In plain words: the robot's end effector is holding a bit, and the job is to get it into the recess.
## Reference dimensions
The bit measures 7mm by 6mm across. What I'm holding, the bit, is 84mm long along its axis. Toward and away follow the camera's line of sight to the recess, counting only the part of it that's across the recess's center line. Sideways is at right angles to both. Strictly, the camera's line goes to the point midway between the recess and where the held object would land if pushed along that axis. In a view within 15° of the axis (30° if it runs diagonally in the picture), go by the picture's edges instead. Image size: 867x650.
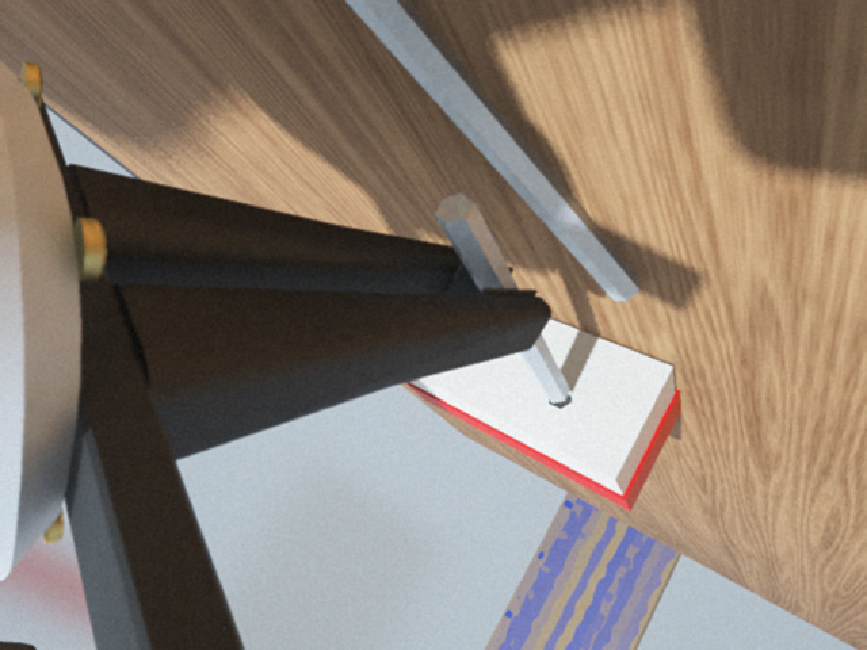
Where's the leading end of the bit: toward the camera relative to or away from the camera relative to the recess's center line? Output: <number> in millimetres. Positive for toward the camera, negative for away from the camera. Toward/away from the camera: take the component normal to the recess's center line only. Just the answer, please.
-0.6
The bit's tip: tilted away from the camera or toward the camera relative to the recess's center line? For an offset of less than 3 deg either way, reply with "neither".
neither
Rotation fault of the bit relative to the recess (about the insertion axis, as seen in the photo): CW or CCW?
CW
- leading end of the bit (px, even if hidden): (557, 392)
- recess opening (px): (560, 396)
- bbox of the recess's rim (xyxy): [548, 385, 572, 408]
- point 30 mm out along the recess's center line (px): (536, 354)
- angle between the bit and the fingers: 36 deg
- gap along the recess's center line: 2.6 mm
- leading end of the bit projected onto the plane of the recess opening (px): (559, 395)
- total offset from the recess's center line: 0.6 mm
